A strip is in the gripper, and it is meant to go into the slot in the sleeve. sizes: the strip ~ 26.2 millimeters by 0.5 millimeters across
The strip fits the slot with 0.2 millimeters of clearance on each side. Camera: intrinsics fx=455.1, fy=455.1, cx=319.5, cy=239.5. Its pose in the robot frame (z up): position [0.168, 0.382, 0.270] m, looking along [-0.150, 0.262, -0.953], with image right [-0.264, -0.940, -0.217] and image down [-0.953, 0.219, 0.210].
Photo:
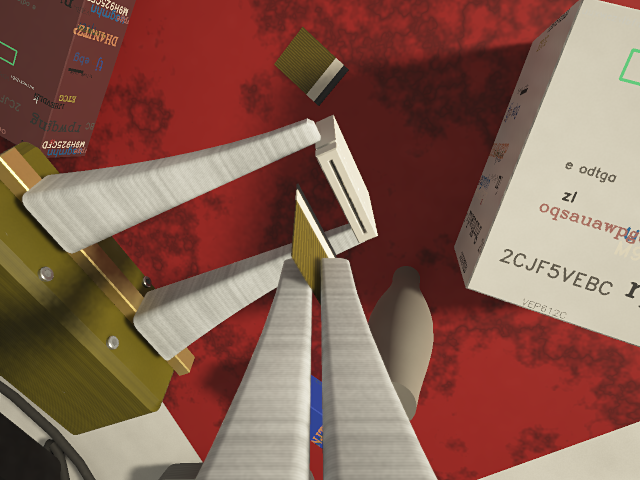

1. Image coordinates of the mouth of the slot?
(348, 198)
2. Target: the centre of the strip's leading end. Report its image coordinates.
(317, 220)
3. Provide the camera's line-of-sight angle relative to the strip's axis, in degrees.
29.7°
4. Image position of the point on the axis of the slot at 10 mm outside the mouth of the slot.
(350, 215)
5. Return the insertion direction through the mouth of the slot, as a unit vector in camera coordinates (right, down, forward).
[-0.01, -0.53, 0.85]
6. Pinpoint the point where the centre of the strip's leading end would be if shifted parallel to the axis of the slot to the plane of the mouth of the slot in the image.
(317, 211)
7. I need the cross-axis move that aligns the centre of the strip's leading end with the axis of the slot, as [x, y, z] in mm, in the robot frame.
[1.4, -10.2, -0.7]
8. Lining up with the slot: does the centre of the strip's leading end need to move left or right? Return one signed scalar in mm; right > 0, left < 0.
9.6
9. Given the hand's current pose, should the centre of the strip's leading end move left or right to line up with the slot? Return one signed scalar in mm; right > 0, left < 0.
9.6
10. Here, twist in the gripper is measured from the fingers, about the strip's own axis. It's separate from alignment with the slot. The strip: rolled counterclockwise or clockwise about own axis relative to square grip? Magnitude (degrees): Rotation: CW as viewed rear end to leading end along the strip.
counterclockwise, 25.1°
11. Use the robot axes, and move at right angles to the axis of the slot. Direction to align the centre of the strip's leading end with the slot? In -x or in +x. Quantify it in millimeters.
+x, 1.4 mm
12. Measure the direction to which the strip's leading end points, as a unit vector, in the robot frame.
[0.38, 0.11, -0.92]
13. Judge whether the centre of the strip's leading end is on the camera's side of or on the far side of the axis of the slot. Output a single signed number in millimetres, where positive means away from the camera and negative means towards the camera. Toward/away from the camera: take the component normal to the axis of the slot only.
3.6
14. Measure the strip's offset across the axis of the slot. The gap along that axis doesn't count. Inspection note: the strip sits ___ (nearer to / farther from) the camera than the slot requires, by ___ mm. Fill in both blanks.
Farther from, 3.6 mm
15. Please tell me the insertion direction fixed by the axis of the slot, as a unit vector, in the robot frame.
[0.38, 0.11, -0.92]
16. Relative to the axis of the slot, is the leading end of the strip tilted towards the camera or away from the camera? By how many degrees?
towards, 0.1°
